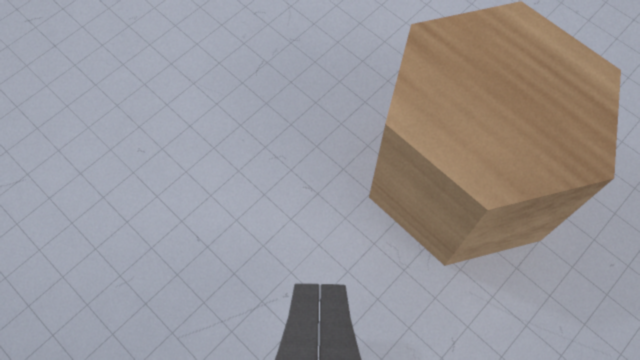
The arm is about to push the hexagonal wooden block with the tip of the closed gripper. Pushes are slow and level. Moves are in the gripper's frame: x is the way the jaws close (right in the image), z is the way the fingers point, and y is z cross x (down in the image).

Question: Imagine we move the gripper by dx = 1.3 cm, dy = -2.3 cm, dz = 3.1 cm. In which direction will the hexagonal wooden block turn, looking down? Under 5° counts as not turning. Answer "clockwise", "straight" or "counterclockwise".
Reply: clockwise

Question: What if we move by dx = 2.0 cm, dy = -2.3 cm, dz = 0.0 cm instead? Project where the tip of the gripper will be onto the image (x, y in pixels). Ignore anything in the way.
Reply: (426, 205)

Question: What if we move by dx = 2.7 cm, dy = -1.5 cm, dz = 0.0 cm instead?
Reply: (456, 239)

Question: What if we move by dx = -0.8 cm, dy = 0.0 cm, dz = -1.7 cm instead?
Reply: (274, 355)

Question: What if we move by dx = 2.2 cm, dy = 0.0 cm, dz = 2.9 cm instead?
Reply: (407, 221)
